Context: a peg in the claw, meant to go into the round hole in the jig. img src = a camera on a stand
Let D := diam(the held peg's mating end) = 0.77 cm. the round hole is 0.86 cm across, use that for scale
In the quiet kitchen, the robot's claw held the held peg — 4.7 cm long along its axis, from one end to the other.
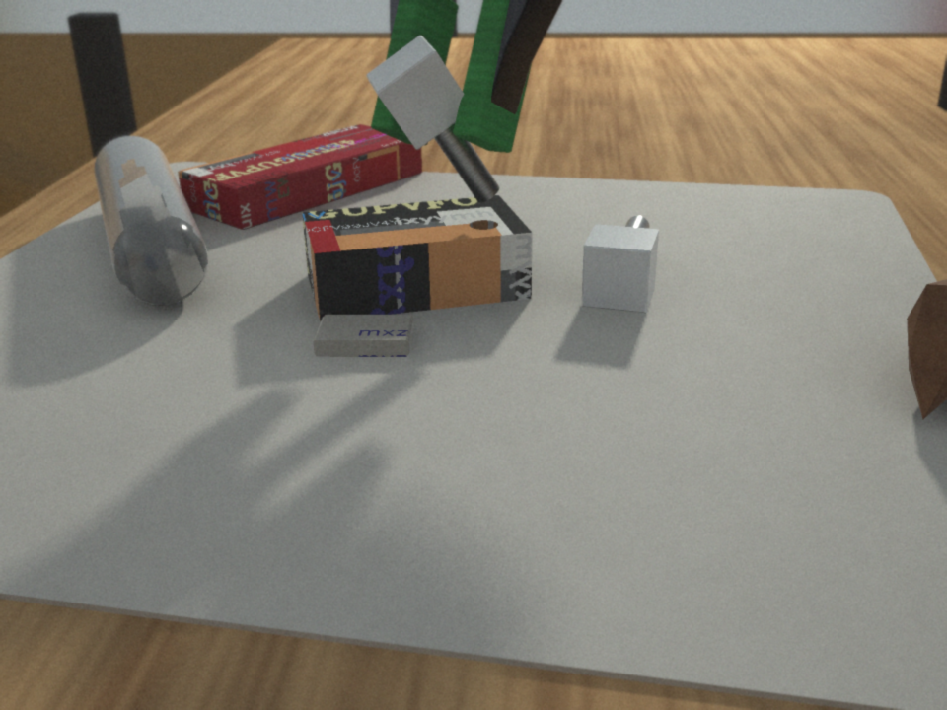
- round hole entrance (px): (483, 224)
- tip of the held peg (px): (488, 193)
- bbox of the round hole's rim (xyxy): [469, 220, 498, 229]
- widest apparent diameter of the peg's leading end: 26 px
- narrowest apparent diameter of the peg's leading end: 11 px
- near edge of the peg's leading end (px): (489, 199)
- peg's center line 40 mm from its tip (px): (412, 82)
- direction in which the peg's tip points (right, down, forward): [0.52, 0.66, 0.54]
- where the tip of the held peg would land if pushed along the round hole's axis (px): (488, 220)
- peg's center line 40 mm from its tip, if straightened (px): (487, 53)
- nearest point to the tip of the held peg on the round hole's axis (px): (483, 197)
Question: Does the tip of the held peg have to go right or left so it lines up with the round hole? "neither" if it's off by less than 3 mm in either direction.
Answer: neither
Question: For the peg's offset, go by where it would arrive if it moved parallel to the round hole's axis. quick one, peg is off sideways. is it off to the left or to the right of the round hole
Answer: to the right
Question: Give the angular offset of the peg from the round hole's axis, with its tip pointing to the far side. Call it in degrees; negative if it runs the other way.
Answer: 12.6
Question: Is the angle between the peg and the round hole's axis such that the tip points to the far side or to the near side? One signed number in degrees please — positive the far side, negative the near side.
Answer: 12.6
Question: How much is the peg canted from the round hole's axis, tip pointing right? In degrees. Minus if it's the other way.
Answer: 30.4
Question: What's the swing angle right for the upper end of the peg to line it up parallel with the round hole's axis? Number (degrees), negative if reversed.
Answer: 30.4
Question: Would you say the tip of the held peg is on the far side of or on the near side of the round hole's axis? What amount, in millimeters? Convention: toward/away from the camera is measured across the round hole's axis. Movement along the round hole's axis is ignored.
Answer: far side, 3.4 mm
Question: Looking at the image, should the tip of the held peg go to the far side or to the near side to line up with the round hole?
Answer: near side
